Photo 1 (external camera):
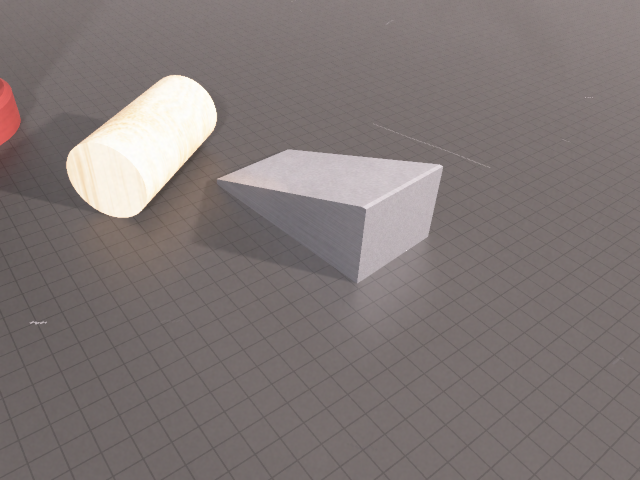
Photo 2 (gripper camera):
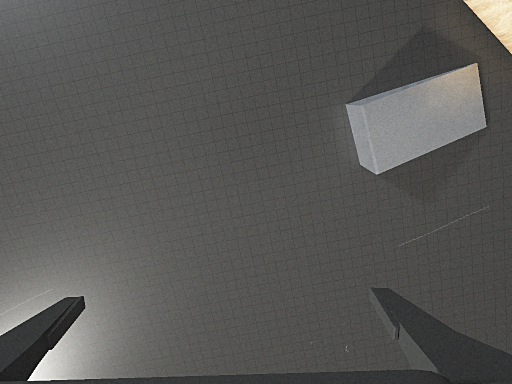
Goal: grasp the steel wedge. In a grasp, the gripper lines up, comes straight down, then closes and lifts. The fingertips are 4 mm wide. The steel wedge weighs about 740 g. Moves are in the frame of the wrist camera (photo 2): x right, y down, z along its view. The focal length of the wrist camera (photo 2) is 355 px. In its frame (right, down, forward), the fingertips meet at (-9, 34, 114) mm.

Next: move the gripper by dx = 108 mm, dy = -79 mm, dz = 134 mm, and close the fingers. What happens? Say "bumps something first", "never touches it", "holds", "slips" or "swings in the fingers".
slips

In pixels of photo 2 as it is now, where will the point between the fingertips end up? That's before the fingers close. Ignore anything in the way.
(398, 126)
